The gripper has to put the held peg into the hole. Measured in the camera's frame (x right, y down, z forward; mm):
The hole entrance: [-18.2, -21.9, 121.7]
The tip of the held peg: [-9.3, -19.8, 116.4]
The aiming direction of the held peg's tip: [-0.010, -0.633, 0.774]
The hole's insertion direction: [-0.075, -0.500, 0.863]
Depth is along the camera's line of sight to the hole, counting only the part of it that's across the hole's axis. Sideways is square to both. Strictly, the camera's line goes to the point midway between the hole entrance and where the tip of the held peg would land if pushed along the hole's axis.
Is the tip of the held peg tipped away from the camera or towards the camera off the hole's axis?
towards

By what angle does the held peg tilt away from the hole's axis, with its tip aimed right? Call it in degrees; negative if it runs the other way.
3

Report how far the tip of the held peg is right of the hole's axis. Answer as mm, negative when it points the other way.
8.4

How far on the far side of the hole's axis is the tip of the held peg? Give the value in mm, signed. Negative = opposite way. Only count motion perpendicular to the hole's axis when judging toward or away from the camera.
-1.9
